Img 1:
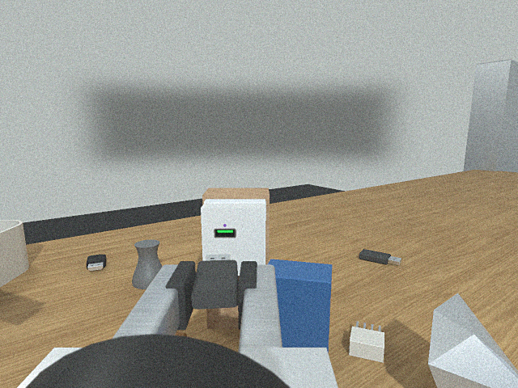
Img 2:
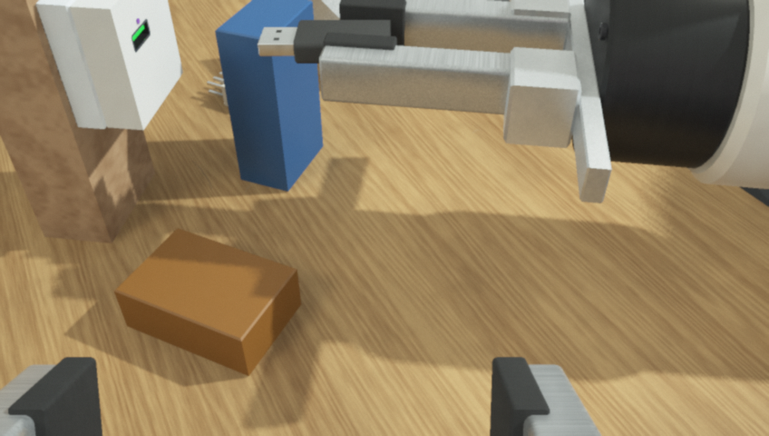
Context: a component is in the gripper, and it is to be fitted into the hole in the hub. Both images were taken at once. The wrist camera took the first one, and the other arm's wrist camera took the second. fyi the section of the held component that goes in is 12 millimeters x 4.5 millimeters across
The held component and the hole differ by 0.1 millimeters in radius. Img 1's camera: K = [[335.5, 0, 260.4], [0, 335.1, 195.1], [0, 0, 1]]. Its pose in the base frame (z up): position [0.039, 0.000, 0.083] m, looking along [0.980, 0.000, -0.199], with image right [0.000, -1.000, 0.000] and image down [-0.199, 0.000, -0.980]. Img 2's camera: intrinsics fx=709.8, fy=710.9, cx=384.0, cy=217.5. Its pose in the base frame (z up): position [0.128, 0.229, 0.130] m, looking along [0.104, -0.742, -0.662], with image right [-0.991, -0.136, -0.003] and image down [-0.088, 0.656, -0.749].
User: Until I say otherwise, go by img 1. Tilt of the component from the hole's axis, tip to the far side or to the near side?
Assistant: Far side
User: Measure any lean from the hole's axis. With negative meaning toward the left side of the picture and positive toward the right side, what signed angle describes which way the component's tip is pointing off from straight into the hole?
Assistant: -5°
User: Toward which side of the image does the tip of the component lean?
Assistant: Left
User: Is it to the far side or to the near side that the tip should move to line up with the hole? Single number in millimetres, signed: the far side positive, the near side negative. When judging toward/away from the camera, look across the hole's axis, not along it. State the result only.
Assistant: 0.4
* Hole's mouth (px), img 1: (225, 233)
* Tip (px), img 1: (218, 258)
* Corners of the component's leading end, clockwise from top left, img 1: (206, 254), (230, 253), (230, 262), (206, 263)
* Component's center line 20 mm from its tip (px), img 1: (217, 274)
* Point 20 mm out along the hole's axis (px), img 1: (221, 244)
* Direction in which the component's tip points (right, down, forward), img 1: [-0.10, -0.18, 0.98]
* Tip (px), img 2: (261, 41)
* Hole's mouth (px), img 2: (141, 35)
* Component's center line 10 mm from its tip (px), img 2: (291, 41)
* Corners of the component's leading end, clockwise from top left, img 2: (263, 26), (265, 39), (259, 56), (257, 43)
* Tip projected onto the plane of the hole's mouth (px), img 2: (142, 33)
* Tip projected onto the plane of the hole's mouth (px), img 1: (226, 233)
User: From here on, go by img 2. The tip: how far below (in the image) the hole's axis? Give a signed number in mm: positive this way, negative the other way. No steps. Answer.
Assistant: -0.5
